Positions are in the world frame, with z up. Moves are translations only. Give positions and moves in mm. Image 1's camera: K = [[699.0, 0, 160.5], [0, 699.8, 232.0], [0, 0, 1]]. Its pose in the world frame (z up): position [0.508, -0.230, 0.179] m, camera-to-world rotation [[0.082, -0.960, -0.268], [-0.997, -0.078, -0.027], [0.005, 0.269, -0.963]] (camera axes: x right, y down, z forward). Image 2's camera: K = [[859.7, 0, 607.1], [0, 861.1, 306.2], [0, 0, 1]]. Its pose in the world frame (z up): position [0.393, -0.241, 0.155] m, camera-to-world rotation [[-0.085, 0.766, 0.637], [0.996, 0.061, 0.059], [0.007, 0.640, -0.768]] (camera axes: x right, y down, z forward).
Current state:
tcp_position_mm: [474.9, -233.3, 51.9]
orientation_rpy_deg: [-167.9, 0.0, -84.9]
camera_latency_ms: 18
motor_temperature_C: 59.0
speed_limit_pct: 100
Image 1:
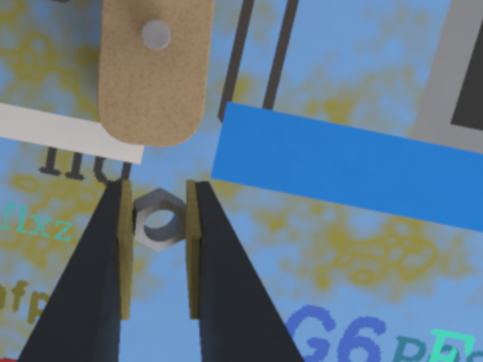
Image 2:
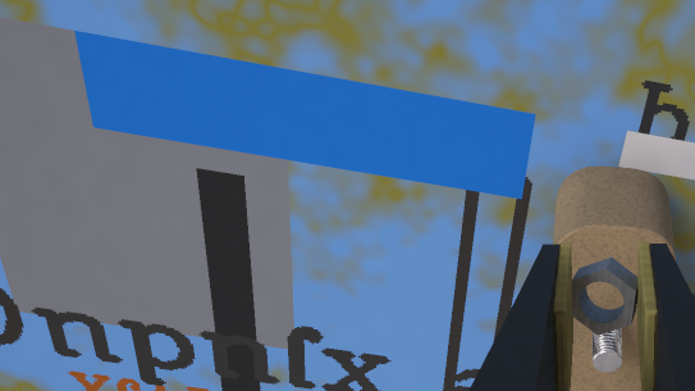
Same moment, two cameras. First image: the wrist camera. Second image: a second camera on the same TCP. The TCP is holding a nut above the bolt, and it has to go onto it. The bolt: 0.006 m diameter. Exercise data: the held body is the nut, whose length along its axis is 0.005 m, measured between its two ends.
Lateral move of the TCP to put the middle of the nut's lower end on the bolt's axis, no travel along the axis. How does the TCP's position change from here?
[32.2, 2.7, 0.0]
